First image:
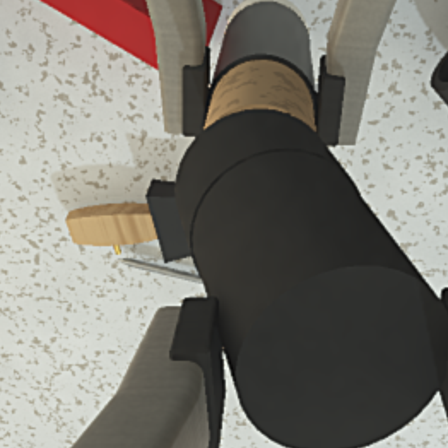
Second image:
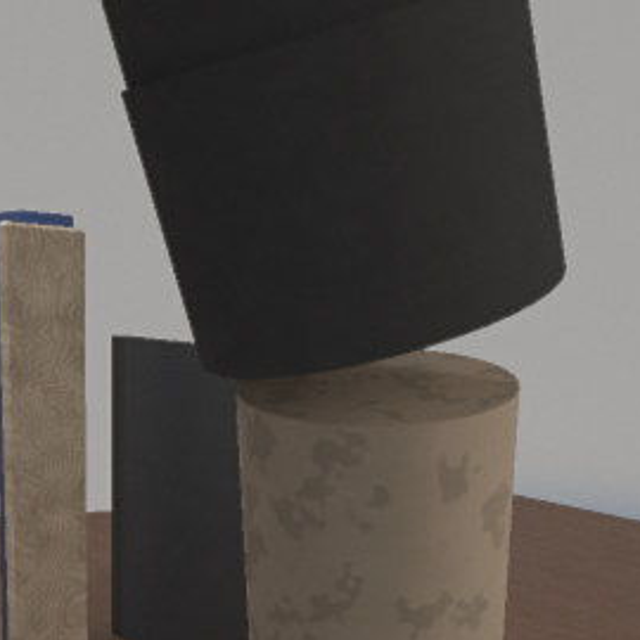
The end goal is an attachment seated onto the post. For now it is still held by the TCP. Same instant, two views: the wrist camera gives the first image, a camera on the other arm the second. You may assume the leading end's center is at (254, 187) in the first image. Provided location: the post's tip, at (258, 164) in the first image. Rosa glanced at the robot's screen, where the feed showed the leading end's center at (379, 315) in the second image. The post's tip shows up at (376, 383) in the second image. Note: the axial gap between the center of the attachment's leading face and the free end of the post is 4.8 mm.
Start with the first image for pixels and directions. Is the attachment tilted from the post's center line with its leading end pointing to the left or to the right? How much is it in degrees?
13° left
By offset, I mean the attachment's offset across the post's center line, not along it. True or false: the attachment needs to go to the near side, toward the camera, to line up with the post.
True
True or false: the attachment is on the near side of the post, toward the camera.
False
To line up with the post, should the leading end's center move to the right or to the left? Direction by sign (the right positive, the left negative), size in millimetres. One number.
0.3
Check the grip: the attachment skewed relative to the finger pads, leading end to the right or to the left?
left
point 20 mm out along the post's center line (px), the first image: (255, 204)
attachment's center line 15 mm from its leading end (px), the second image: (336, 118)
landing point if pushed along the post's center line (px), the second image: (379, 374)
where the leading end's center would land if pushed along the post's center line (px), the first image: (255, 178)
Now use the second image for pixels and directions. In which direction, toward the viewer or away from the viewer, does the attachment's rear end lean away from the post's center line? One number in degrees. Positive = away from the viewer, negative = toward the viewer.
0
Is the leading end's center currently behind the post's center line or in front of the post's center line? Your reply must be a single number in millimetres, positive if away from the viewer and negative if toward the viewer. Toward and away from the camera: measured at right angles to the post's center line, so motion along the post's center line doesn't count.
2.8
